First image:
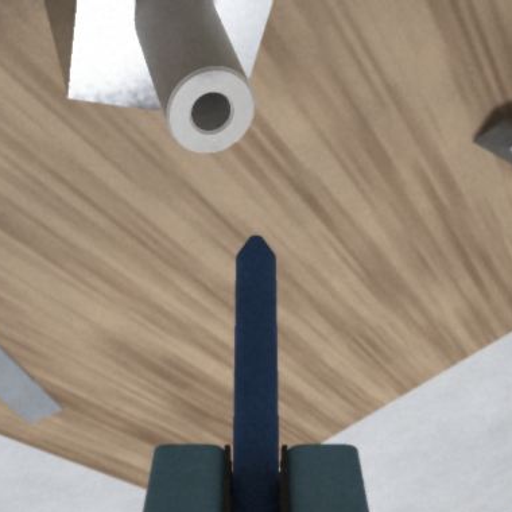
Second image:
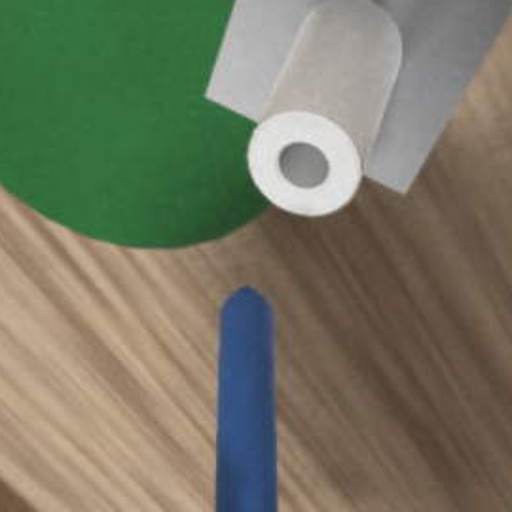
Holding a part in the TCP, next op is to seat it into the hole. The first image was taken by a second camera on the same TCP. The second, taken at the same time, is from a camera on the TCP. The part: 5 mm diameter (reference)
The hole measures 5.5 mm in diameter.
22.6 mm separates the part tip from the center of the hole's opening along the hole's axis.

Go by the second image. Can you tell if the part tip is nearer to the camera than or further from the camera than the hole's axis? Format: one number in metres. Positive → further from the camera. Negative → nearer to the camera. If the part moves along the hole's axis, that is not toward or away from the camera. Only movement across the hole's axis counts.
-0.002
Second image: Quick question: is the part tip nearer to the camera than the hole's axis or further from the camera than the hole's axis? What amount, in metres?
Nearer, 0.002 m
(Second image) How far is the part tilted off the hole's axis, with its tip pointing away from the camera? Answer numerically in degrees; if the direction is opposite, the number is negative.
9
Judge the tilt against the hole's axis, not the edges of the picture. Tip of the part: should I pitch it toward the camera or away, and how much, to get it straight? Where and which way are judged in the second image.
Toward, 9°
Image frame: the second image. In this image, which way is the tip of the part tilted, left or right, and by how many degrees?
Left, 14 degrees
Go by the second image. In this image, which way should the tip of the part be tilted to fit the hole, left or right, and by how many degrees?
Right, 14 degrees
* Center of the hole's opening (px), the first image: [211, 113]
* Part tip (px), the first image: [256, 240]
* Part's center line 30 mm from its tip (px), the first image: [256, 456]
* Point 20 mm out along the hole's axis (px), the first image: [251, 212]
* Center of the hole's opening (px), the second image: [302, 168]
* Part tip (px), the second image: [246, 294]
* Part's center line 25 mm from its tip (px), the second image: [246, 497]
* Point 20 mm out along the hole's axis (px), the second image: [252, 294]
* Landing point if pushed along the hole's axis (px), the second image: [304, 149]
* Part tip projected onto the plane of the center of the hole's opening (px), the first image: [212, 128]
